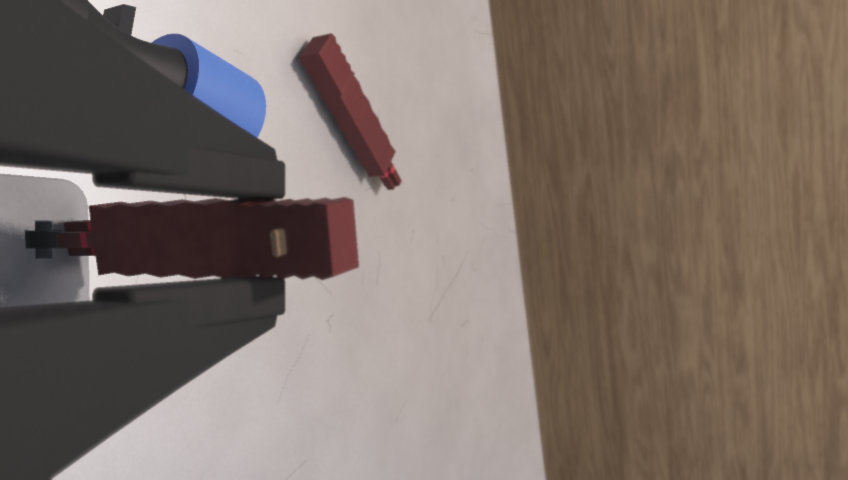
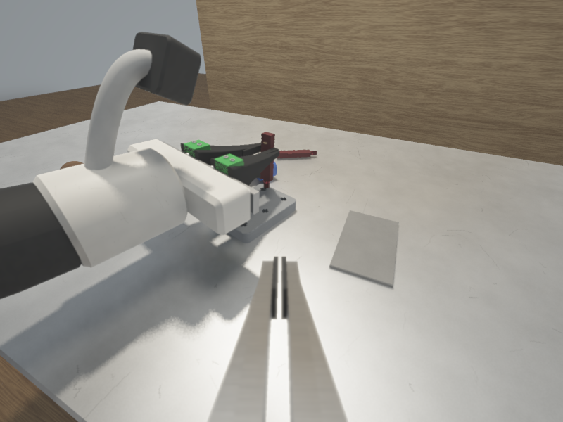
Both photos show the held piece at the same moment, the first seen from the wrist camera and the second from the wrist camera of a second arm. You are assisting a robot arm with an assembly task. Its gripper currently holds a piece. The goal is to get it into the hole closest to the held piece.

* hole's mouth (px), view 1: (44, 239)
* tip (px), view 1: (72, 237)
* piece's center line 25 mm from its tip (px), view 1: (163, 237)
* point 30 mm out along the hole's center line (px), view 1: (151, 234)
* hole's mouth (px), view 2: (263, 189)
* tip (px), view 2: (266, 187)
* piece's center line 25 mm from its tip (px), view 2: (267, 167)
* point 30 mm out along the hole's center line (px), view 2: (262, 165)
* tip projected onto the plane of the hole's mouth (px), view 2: (266, 187)
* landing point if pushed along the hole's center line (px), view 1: (71, 238)
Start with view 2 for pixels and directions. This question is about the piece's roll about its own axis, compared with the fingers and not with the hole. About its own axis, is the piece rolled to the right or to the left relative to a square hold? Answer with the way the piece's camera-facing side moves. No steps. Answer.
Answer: right
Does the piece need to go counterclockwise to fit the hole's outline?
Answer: No
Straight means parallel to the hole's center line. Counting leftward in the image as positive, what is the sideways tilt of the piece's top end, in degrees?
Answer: -2.6°
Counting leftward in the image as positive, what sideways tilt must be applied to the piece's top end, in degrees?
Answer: 2.6°
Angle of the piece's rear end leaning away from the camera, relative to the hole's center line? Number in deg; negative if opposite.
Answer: +0.5
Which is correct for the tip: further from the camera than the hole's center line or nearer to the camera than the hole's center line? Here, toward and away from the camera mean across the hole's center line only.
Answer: further
